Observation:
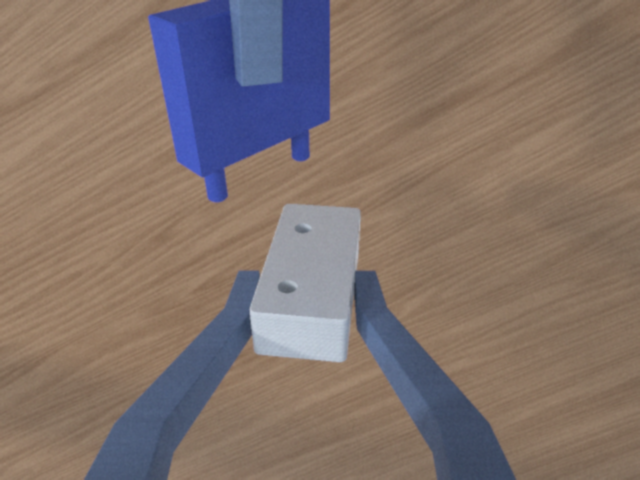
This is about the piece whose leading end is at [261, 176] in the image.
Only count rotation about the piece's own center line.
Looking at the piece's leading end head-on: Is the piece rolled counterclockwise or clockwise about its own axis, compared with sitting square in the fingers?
Clockwise
